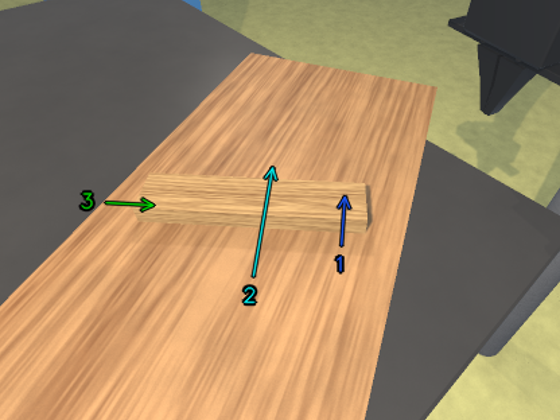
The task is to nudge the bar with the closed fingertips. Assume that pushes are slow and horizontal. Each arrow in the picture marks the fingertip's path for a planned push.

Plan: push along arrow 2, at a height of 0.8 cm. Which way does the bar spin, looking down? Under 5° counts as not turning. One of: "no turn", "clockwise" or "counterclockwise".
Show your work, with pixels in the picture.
The push goes from [253, 276] to [272, 168].
In the picture, it goes mostly up.
The center of mass is at [253, 202].
The push's line passes right of the center of mass.
Pushing up, right of the center of mass, turns it counterclockwise.
Answer: counterclockwise
